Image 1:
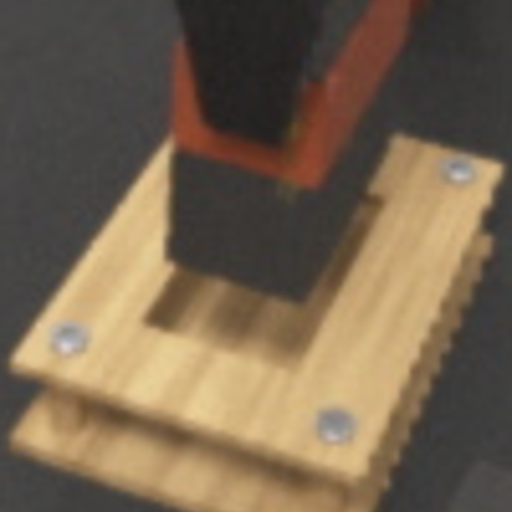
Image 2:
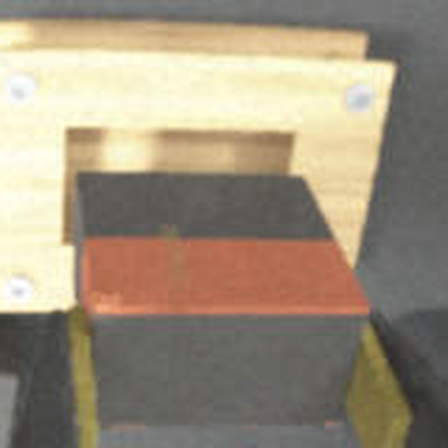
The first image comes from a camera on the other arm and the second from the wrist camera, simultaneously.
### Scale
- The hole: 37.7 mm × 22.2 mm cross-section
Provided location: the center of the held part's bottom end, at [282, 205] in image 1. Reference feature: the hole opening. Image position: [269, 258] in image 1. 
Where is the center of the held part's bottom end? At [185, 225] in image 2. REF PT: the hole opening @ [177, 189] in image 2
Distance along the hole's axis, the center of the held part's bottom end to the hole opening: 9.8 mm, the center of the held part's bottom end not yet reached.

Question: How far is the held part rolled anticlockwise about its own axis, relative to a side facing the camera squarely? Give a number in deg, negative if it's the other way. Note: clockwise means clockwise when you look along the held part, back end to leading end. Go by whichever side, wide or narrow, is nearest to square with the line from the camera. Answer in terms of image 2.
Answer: -19.3
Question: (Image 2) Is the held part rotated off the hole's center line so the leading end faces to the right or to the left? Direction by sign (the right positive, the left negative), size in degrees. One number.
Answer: 0.2
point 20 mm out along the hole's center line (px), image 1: [278, 143]
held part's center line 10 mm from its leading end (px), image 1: [288, 147]
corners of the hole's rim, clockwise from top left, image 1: [246, 157], [388, 198], [295, 373], [138, 323]
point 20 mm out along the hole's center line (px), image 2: [196, 253]
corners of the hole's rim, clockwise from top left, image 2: [64, 125], [296, 131], [278, 248], [60, 246]
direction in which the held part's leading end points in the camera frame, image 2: [0.00, -0.60, 0.80]
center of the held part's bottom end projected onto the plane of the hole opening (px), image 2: [176, 195]
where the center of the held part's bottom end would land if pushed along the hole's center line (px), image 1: [277, 260]
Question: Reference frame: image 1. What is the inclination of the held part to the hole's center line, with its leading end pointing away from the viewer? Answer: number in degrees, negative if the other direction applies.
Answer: 0.2
